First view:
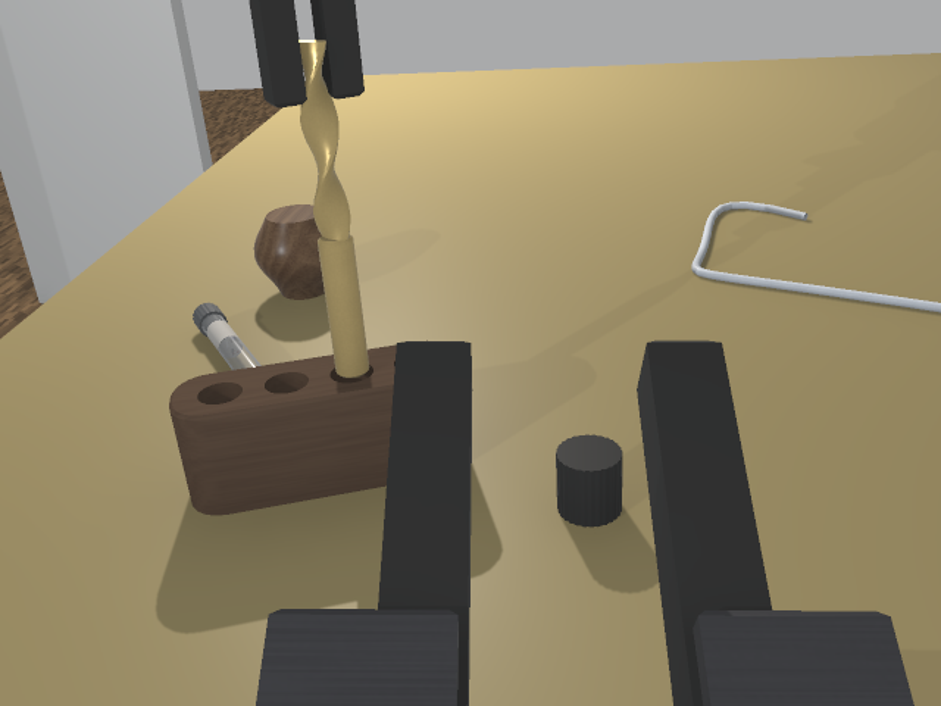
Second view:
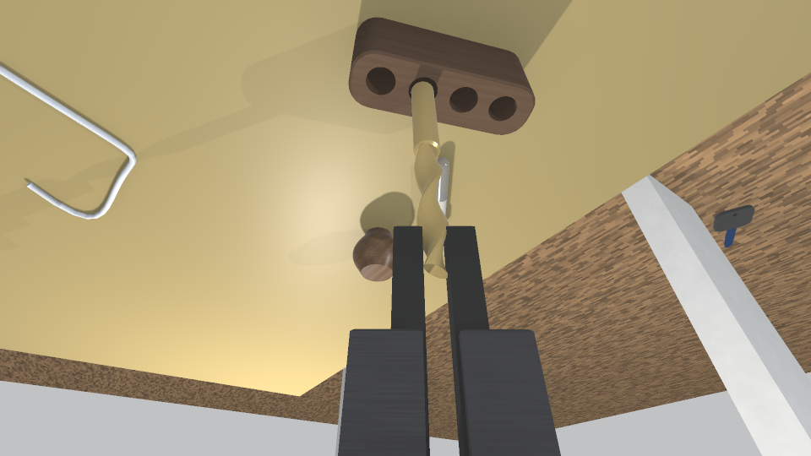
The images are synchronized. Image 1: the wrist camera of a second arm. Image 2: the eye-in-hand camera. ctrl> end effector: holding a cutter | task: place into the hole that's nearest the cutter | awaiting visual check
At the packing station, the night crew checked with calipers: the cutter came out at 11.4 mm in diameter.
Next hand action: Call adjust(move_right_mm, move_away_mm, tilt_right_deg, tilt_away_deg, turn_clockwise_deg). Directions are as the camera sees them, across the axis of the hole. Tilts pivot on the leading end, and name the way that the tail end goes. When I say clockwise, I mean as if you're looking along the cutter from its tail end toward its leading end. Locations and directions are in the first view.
adjust(-0.5, 0.0, 0, 0, 0)
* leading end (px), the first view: (353, 371)
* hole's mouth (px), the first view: (351, 372)
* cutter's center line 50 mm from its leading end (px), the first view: (334, 232)
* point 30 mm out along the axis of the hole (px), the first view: (340, 291)
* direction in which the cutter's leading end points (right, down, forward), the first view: [0.06, 0.89, 0.46]
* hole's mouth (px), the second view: (423, 91)
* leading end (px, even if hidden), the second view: (422, 90)
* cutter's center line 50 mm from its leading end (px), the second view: (427, 154)
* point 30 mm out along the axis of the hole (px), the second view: (426, 126)
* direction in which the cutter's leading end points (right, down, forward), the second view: [0.00, -0.78, 0.63]
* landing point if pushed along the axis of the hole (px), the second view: (422, 90)
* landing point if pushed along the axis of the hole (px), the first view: (353, 372)

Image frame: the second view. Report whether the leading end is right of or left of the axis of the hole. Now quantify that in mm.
left, 0.4 mm
